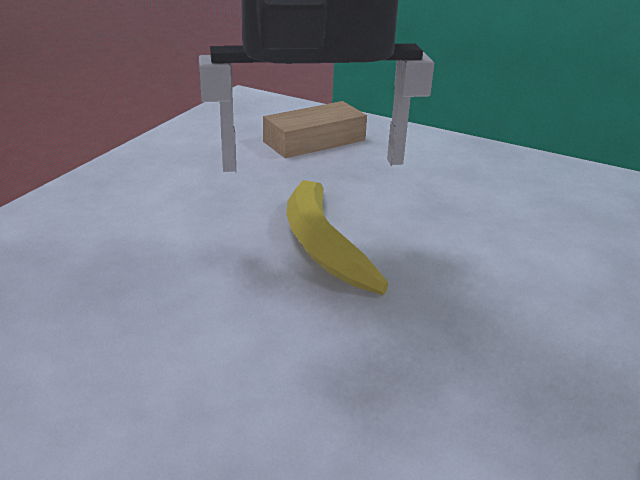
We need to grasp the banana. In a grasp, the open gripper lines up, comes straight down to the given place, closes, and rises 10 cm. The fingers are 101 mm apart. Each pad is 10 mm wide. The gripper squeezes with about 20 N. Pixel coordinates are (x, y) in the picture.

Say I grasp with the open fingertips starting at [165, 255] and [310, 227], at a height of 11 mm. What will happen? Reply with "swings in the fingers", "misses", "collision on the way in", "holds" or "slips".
collision on the way in
